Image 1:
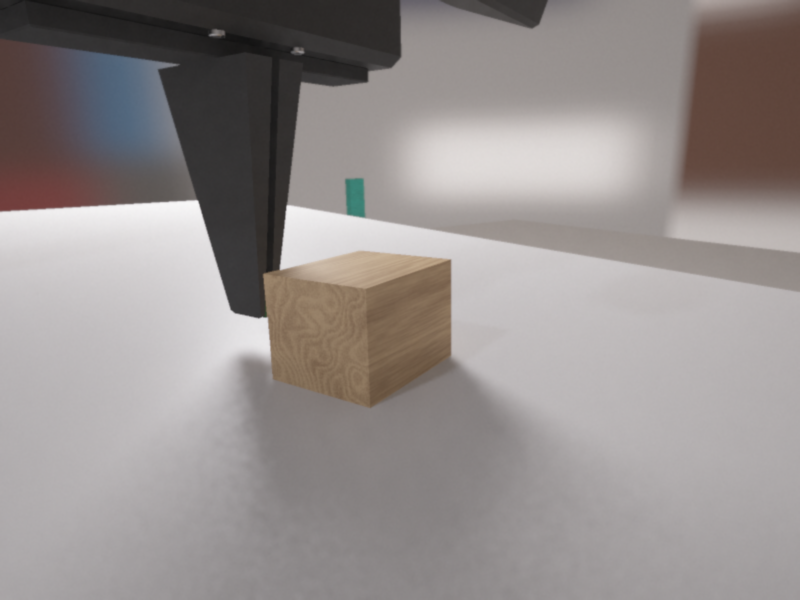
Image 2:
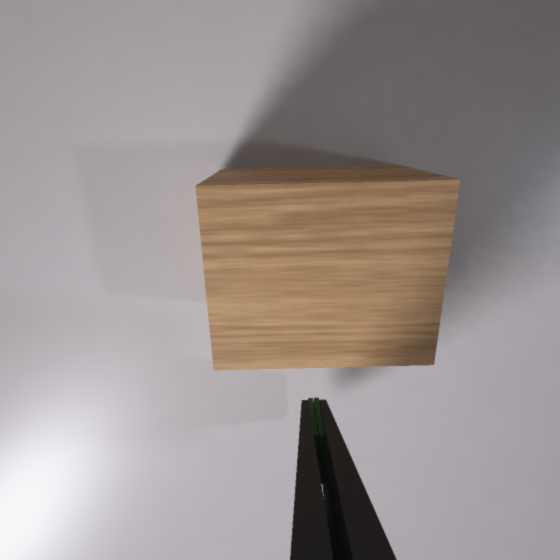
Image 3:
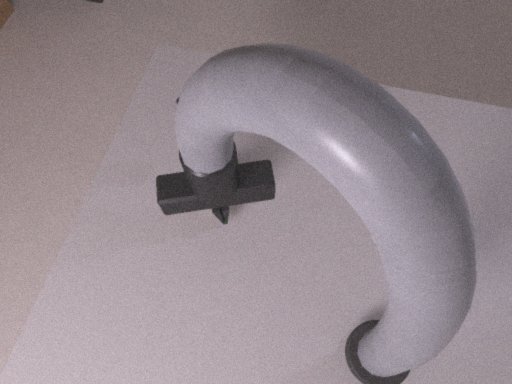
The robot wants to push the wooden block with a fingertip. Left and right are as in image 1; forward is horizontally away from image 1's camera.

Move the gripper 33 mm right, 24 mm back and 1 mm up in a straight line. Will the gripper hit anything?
Yes
